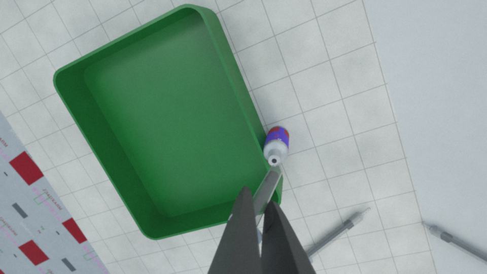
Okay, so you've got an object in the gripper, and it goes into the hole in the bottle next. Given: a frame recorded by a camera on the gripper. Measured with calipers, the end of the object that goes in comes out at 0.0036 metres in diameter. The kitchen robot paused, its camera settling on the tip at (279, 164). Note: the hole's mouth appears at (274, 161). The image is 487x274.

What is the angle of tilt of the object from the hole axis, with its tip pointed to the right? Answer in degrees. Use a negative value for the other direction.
8
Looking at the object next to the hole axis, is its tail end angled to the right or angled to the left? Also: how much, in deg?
left, 8°
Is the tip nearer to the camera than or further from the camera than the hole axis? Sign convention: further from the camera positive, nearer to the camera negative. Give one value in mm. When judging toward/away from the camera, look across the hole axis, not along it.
-1
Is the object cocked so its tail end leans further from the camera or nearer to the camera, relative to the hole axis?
nearer
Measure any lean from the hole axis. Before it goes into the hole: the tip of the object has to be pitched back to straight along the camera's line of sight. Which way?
Toward the lens
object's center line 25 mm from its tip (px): (272, 176)
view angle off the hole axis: 26°
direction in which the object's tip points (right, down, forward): [0.30, -0.25, 0.92]
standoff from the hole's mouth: 7 mm
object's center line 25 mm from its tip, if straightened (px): (277, 180)
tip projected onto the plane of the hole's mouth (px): (280, 160)
